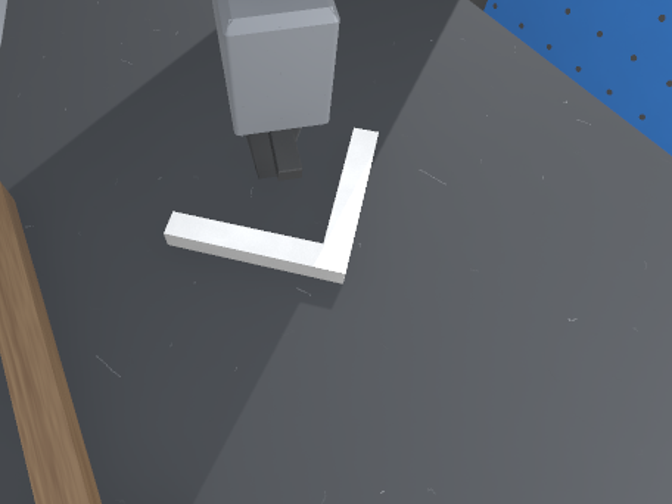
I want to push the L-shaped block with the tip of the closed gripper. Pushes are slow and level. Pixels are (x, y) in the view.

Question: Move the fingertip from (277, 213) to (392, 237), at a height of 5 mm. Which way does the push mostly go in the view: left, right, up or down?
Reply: right

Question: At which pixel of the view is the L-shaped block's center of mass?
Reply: (301, 220)

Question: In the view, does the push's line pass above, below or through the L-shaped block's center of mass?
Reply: Through it

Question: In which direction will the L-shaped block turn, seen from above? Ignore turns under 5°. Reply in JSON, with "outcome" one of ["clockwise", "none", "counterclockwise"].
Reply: {"outcome": "none"}
